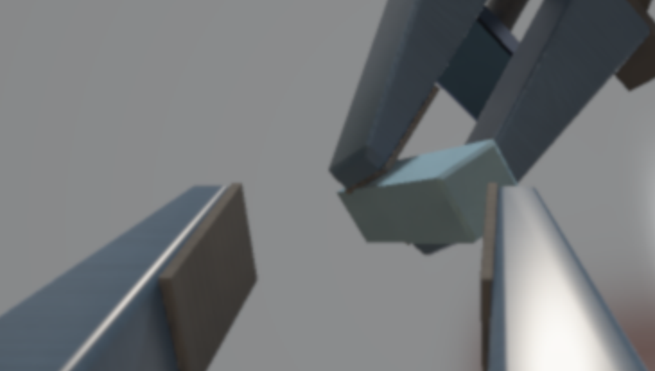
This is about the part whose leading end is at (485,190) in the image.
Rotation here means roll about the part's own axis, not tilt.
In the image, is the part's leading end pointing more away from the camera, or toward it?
toward
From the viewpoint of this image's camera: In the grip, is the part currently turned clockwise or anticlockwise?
clockwise
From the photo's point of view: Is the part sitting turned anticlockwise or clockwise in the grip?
clockwise
